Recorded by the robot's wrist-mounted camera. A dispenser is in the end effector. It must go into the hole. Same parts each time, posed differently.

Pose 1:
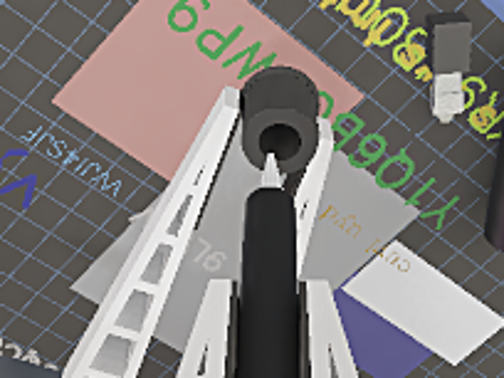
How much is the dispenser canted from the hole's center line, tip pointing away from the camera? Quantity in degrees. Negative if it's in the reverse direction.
-4
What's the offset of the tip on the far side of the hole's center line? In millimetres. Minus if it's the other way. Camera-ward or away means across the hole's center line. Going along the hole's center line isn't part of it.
-0.8
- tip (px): (271, 155)
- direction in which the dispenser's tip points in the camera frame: [0.01, -0.48, 0.88]

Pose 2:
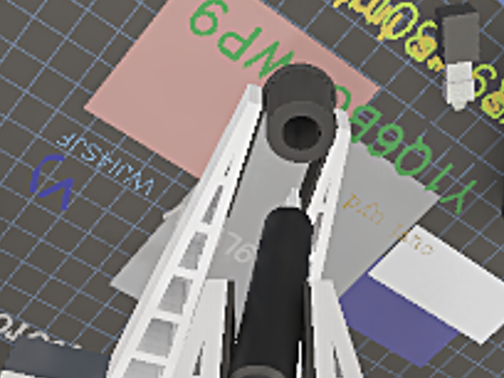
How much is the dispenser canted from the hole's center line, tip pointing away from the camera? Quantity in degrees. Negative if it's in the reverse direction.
+7
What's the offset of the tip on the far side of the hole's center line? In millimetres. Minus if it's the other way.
+1.5
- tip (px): (295, 189)
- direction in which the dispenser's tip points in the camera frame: [0.11, -0.30, 0.95]

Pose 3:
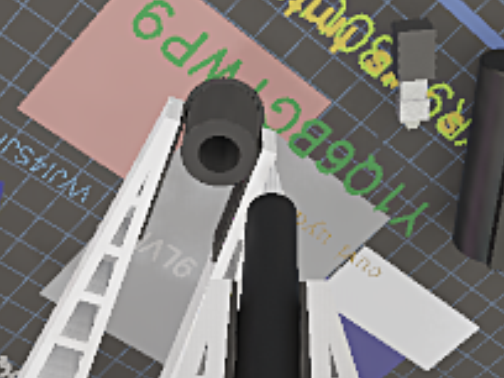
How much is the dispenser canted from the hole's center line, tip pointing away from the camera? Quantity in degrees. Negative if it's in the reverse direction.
0
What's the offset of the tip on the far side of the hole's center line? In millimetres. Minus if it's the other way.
-1.3
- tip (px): (272, 167)
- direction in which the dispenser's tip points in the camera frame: [0.02, -0.42, 0.91]

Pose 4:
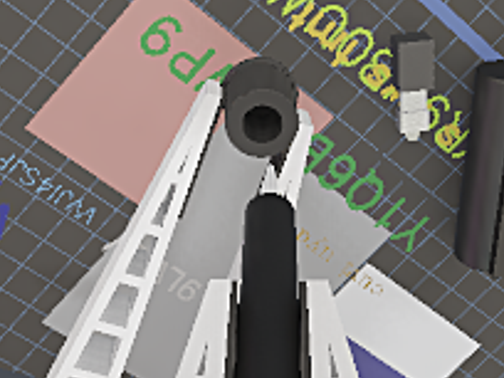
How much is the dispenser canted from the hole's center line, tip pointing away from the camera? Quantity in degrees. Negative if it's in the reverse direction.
-5
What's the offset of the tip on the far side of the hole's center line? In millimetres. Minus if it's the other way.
+4.4
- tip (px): (270, 167)
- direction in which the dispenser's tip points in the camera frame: [0.01, -0.42, 0.91]

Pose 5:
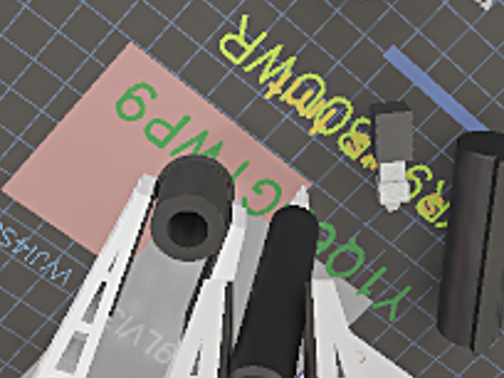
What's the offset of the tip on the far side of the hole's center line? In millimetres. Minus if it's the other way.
-17.3
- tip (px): (303, 188)
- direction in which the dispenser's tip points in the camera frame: [0.14, -0.31, 0.94]

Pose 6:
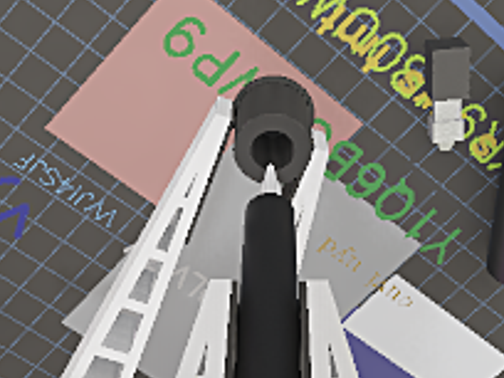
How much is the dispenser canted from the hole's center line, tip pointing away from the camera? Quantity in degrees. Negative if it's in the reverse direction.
-4
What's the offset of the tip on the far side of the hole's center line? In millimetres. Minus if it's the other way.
+3.7
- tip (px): (270, 167)
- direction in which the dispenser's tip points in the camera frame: [0.01, -0.42, 0.91]

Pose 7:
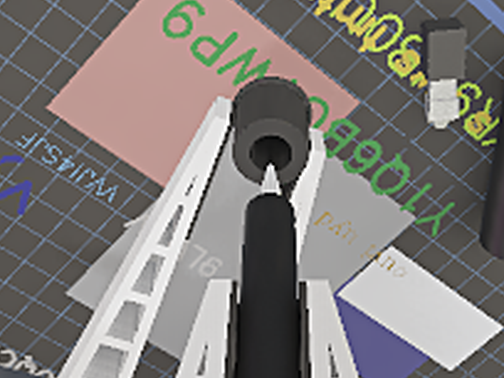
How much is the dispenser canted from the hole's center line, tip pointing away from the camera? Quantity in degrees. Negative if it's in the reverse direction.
0
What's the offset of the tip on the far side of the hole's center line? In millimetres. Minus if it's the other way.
0.0
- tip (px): (270, 167)
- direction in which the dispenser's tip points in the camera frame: [0.01, -0.42, 0.91]

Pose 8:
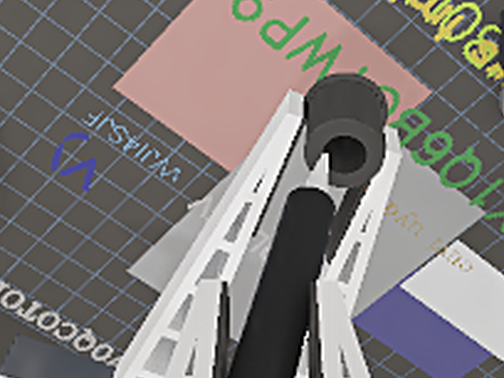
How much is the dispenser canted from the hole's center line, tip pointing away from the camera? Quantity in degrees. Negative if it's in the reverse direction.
-3
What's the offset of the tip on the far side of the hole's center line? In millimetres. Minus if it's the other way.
+0.2
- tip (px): (325, 155)
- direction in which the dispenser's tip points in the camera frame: [0.22, -0.48, 0.85]
